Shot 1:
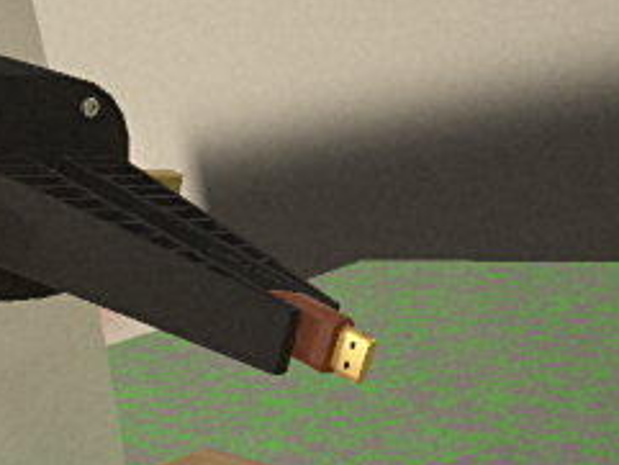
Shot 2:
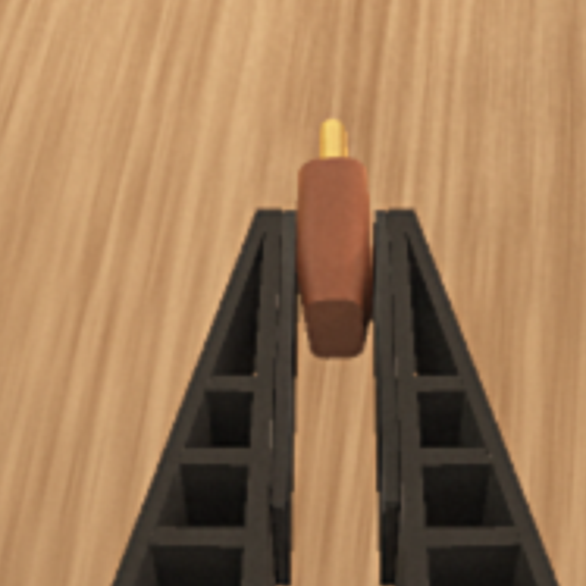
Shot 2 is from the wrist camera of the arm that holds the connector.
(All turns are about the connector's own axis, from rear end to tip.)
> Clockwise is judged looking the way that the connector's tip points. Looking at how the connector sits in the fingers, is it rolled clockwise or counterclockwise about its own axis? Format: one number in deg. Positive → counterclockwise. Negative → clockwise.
5
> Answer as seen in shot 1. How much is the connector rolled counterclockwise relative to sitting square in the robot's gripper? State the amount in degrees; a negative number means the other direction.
-5
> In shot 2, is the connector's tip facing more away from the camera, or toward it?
away
